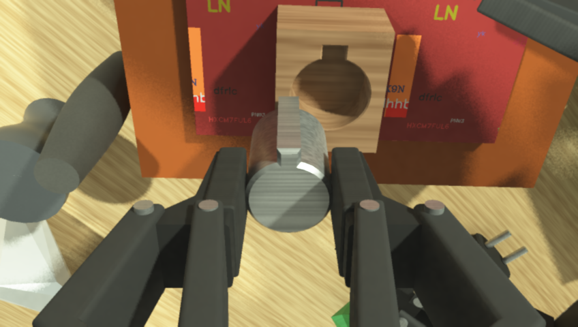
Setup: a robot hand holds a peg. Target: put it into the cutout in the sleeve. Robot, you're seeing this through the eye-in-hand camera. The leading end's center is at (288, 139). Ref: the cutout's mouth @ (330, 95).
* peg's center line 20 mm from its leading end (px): (288, 170)
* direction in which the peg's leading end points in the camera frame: [0.00, -0.53, 0.85]
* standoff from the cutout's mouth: 2.4 mm
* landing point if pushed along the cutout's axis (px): (288, 135)
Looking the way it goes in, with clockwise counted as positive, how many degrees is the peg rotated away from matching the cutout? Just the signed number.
-2.0
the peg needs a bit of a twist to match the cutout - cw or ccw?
cw
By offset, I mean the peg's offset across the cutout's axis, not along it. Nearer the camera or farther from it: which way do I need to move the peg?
Nearer the camera.
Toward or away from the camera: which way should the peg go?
Toward the camera
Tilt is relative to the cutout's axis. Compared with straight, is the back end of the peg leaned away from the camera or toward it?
Toward the camera
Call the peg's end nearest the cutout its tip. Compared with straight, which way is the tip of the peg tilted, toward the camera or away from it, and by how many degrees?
Away from the camera, 3.3°
